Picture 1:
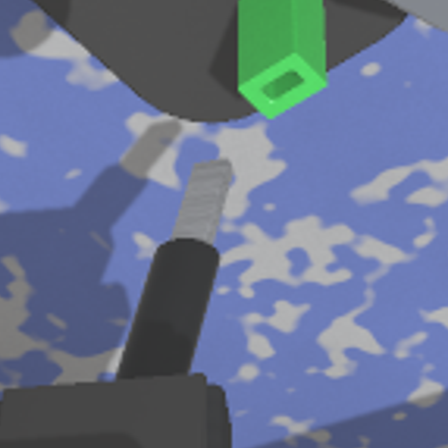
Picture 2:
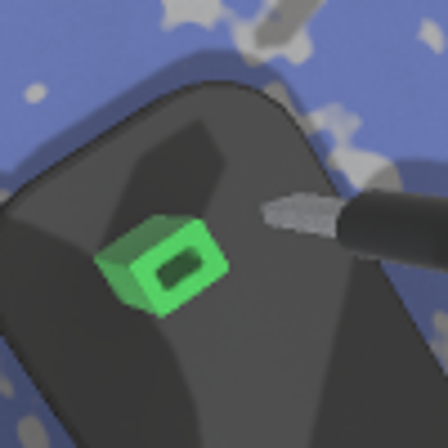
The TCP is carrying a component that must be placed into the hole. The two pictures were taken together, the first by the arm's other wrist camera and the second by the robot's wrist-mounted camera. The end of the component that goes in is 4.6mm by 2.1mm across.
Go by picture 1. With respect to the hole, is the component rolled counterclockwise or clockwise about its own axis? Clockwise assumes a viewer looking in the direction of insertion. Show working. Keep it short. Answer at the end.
Across its tip, its midline runs from [196, 169] to [232, 163]
Matched to the hole, that would run from [199, 174] to [229, 159]
So it's rolled about 19° clockwise
So: clockwise
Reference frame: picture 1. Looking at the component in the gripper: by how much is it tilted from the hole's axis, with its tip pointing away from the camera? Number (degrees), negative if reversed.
3
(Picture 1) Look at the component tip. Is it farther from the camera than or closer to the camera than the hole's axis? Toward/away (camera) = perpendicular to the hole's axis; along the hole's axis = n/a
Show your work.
Picture 1: tip at [214, 166], hole at [282, 86]
Picture 2: tip at [282, 208], hole at [180, 267]
Let g be the gap along the axis, d the offset away from picture 1's camera, and s the offset to the right in picture 1
s ≈ -8.0 mm
In picture 1 it looks 9.2 mm out along the axis: 0.65 g + 0.76 d + 0.03 s = 9.2
In picture 2 it looks -7.7 mm across the axis (down is positive): -0.99 d + 0.1 s = -7.7
Solving: g = 6.4 mm, d = 7.0 mm
So: farther
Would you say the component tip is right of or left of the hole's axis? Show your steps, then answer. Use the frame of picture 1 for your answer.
Tip at [214, 166], hole at [282, 86]
Gap along the axis ≈ 6.5 mm
Pushed straight in, it lands at [215, 129]
Its miss has a component of 67.2 px left
Scale that way ≈ 8.37 px/mm
Offset = 67.2 / 8.37 = 8.0 mm
So: left
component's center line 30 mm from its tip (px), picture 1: [159, 351]
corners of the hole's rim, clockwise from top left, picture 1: [259, 90], [292, 70], [305, 82], [272, 102]
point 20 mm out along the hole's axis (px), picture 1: [284, 207]
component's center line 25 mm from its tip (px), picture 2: [433, 232]
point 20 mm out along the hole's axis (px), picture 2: [244, 280]
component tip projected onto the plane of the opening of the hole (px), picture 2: [260, 207]
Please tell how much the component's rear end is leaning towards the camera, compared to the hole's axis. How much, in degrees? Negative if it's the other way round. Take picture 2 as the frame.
-10
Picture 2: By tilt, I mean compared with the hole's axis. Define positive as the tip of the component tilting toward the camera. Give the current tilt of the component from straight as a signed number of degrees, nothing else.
10
